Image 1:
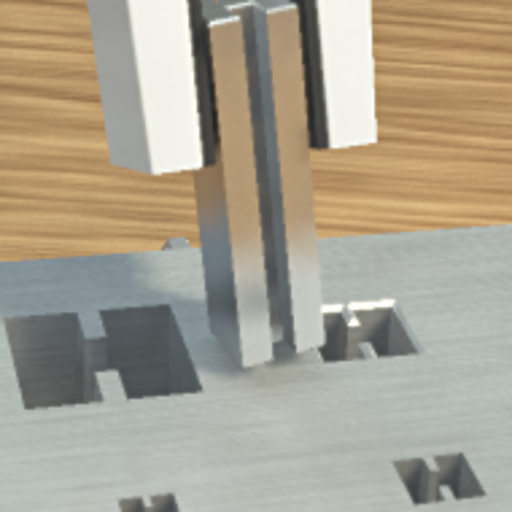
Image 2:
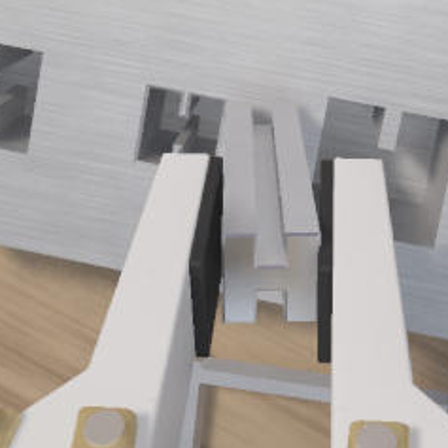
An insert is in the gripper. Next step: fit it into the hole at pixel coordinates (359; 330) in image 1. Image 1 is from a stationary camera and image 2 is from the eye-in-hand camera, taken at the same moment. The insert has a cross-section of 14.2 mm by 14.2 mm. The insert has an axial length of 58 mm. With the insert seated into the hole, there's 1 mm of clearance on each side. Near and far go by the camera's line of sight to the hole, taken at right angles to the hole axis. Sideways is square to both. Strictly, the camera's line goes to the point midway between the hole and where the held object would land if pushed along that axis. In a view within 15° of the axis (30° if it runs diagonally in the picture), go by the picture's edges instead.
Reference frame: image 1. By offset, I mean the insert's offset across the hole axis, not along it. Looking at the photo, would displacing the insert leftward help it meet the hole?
No
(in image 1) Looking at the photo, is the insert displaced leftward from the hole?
Yes
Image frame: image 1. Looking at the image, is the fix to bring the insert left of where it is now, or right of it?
The fix is to bring it right.
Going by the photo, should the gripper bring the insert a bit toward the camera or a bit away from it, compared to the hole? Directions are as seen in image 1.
A bit away from the camera, 9 mm.
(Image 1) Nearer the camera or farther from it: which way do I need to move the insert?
Farther from it.
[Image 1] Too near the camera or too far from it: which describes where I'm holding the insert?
Too near the camera.
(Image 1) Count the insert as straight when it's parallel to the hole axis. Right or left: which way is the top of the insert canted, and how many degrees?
Left, 8 degrees
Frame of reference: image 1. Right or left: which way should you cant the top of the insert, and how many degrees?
Right, 8 degrees
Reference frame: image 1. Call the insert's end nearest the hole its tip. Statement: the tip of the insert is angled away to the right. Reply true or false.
true
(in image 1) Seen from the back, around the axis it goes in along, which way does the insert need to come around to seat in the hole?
Clockwise
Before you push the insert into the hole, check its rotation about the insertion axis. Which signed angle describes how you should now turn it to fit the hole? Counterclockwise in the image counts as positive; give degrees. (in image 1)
-10°
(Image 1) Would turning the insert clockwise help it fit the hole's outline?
Yes.
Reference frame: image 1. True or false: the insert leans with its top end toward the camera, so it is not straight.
False
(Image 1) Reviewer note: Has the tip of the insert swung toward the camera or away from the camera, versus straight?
The tip has swung 2° toward the camera.
